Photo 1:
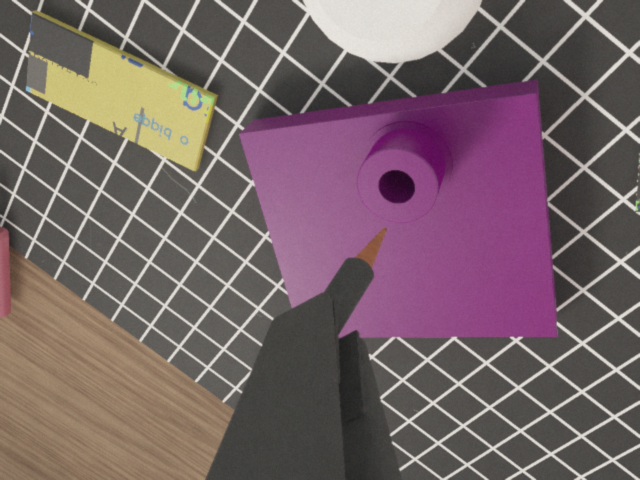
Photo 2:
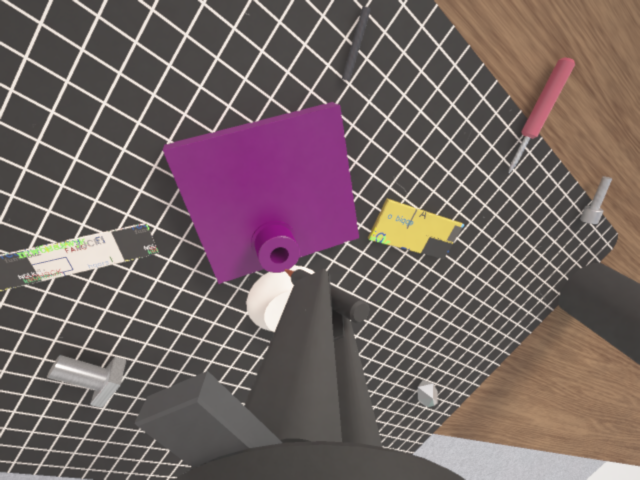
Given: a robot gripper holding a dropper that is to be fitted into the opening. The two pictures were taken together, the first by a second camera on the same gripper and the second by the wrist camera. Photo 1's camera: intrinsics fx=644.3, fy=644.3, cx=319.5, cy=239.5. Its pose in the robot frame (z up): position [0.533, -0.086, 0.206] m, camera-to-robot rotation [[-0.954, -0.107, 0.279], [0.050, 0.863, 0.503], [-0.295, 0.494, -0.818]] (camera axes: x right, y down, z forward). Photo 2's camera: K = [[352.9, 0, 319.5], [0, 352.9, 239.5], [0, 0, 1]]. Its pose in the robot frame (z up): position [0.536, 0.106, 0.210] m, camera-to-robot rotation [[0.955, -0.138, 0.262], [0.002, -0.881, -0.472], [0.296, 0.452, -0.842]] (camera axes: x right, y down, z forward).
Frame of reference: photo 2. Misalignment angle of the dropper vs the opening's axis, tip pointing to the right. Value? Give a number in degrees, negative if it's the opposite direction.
-16.9

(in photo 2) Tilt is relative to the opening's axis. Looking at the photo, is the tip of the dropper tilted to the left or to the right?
To the left.

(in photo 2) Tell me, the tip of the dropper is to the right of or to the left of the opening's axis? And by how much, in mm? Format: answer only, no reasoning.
0.1 mm left

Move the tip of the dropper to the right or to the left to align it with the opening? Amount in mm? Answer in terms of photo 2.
0.1 mm right

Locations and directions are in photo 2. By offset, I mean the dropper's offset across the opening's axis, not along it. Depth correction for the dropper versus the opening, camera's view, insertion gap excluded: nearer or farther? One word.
farther

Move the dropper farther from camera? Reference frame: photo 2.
Yes

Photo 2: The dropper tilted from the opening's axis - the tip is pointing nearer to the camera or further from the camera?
further
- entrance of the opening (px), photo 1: [396, 187]
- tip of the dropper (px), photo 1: [385, 228]
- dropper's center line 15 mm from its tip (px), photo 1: [361, 266]
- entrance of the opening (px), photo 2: [279, 255]
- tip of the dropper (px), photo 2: [285, 270]
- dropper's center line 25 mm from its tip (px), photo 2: [306, 282]
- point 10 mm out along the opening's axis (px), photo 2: [283, 264]
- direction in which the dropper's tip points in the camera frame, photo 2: [-0.49, -0.16, 0.85]
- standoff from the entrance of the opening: 20.9 mm
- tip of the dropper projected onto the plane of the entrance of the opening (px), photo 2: [277, 251]
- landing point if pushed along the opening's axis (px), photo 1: [399, 195]

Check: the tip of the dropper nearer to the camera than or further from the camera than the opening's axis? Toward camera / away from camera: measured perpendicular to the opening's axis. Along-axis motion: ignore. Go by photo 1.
further

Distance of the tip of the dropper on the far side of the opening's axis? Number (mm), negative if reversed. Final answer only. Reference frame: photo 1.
2.3
